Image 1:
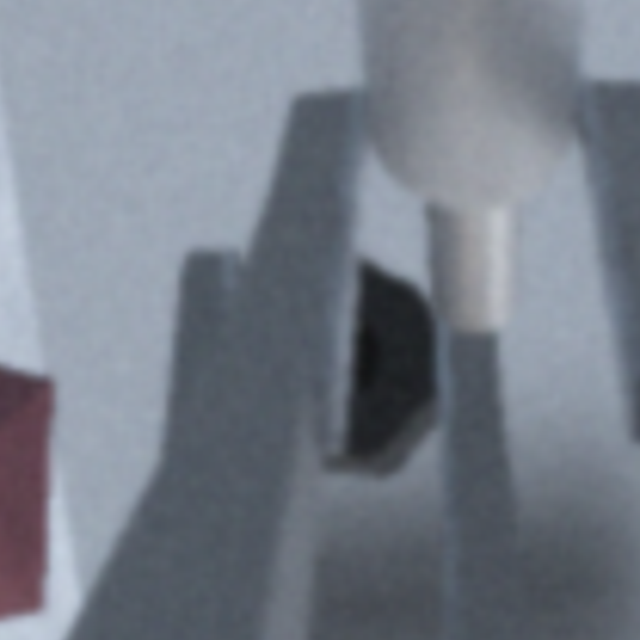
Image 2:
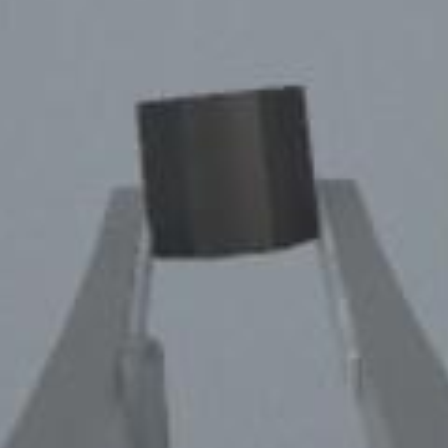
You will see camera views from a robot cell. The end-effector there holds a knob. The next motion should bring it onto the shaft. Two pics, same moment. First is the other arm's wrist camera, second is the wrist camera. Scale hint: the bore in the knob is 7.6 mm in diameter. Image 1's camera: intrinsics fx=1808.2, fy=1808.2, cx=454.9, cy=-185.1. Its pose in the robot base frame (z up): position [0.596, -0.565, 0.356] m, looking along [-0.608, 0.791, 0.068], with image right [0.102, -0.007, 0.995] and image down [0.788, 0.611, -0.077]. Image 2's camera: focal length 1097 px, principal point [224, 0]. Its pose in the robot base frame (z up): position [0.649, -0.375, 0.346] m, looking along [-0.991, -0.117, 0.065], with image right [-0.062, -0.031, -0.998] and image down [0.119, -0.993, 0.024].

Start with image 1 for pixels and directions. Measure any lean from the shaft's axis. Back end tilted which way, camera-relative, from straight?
Away from the camera.
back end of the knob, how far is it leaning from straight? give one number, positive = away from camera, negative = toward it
+15°
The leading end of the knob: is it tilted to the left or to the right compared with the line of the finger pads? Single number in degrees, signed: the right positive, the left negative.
-4
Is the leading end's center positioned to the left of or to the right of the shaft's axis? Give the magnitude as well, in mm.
left, 12.0 mm
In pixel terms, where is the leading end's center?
[336, 354]
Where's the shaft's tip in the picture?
[475, 296]
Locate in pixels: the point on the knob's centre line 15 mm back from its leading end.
[355, 379]
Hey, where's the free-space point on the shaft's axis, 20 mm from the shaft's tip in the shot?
[477, 394]
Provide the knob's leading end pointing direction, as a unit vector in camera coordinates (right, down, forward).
[-0.06, -0.42, -0.90]
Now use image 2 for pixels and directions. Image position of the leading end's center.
[235, 246]
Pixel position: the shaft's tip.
[128, 341]
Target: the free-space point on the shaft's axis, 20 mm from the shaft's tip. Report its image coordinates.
[115, 162]
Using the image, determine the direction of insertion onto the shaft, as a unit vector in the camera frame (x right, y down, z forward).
[0.05, 0.99, 0.16]
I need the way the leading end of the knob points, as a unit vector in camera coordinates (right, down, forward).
[0.11, 0.99, -0.10]
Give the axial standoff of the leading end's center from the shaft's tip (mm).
10.1 mm
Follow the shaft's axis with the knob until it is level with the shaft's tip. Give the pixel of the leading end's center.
[240, 335]
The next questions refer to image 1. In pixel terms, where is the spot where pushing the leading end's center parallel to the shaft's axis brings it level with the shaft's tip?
[328, 302]
